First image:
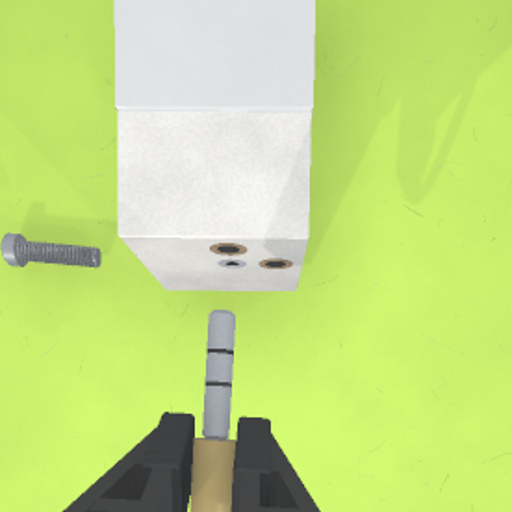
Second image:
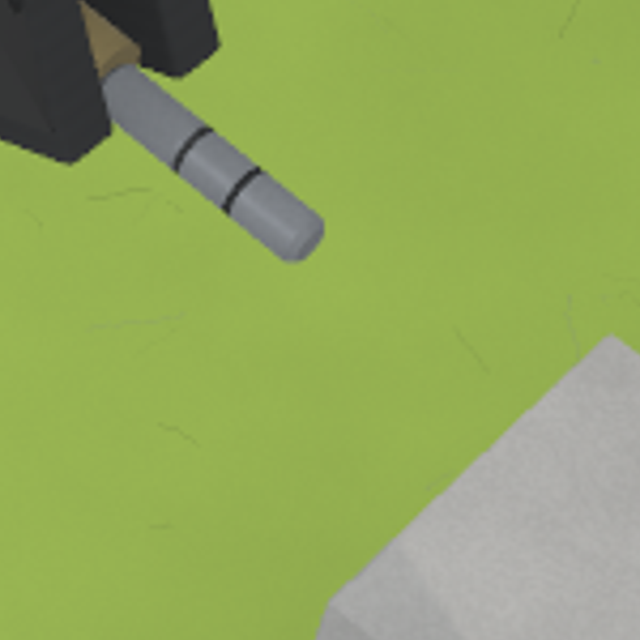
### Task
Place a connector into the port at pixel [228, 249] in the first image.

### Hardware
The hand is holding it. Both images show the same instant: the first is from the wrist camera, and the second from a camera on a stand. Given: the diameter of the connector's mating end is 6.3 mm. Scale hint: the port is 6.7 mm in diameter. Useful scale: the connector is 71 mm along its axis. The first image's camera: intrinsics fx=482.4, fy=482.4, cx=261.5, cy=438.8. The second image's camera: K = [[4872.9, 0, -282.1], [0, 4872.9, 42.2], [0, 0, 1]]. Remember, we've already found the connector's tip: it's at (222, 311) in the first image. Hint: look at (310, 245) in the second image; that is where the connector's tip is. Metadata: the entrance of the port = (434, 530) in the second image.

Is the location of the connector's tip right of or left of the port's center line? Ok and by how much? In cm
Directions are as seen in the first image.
left, 0.14 cm

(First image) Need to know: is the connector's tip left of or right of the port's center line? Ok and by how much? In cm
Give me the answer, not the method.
left, 0.14 cm

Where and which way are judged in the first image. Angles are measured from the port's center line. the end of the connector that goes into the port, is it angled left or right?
right

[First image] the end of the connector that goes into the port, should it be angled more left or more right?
left

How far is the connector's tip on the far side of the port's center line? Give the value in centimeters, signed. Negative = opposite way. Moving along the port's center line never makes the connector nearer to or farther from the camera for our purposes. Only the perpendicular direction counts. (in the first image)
-3.07

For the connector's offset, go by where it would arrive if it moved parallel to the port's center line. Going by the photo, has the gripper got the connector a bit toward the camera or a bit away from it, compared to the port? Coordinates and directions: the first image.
A bit toward the camera, 30.7 mm.
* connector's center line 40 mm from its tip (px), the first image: (213, 481)
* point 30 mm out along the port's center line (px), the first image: (227, 352)
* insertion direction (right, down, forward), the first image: [0.01, -1.00, -0.06]
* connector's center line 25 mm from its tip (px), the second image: (141, 108)
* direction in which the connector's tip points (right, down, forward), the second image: [0.70, 0.59, -0.40]
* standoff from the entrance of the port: 2.41 cm
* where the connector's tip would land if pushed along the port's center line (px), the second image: (485, 376)
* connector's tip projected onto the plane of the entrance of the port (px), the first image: (223, 205)
